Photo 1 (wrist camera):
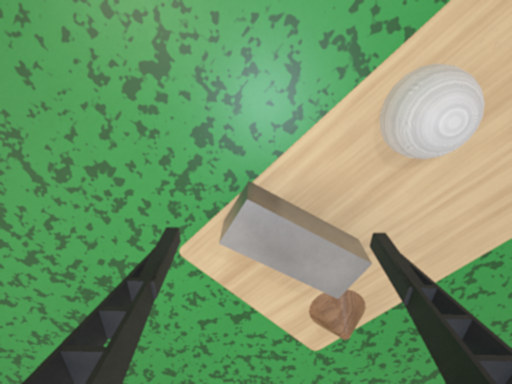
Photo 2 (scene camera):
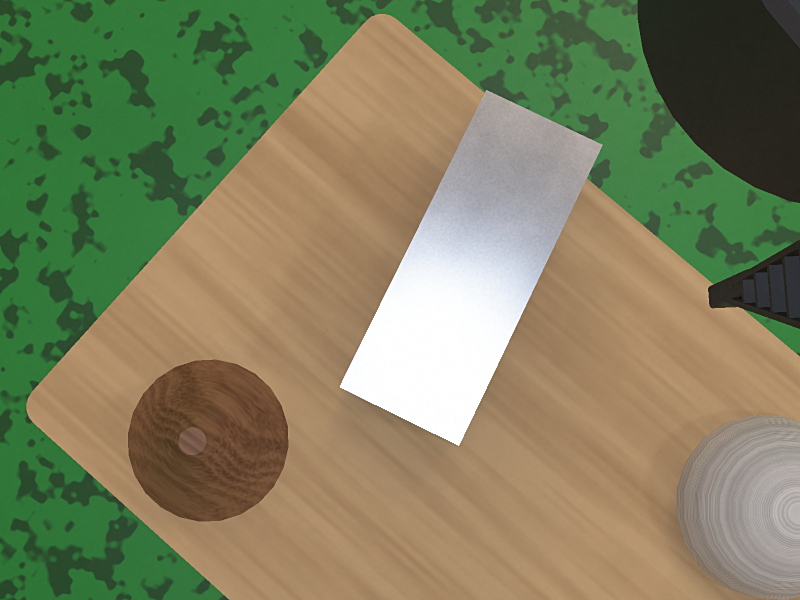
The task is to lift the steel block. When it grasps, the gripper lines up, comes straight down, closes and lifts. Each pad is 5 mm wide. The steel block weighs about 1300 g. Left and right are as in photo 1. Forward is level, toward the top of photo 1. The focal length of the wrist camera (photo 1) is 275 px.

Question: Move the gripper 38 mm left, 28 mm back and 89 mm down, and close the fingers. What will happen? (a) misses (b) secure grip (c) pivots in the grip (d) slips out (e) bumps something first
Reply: e
